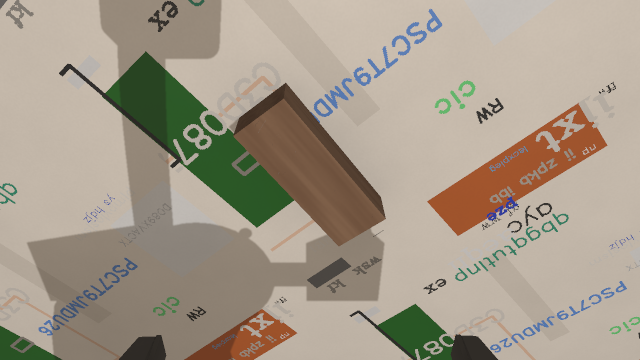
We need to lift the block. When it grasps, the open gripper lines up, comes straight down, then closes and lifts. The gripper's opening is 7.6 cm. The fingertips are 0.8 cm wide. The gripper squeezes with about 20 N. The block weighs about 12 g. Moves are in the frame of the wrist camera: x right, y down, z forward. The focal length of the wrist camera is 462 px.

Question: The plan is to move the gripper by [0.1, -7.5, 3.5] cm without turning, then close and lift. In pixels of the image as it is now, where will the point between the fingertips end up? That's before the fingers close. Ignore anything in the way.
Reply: [314, 86]

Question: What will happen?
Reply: A finger catches its edge, and pushes it aside.

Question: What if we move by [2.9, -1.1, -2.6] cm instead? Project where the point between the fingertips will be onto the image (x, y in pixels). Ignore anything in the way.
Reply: [447, 333]

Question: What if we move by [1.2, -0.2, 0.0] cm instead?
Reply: [353, 335]
